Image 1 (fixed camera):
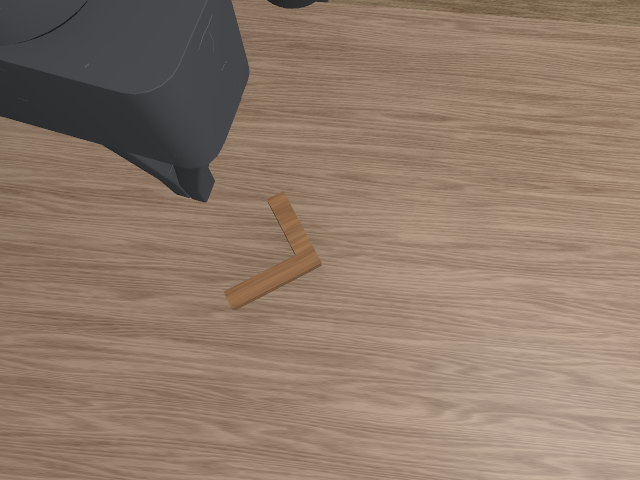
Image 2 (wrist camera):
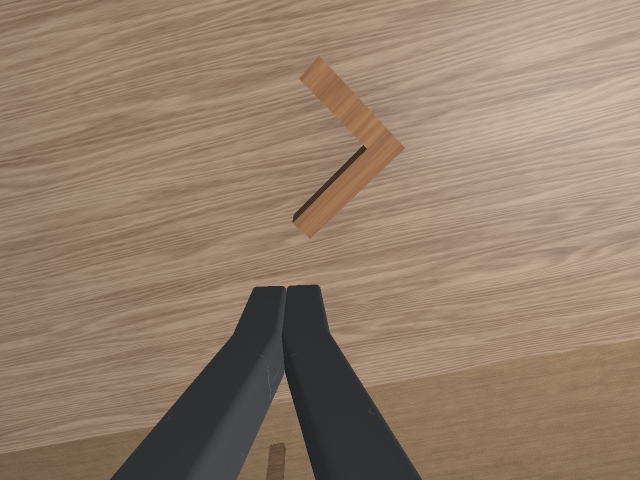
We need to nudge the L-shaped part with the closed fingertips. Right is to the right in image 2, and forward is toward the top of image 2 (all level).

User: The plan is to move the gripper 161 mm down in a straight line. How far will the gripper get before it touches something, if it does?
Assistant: All the way
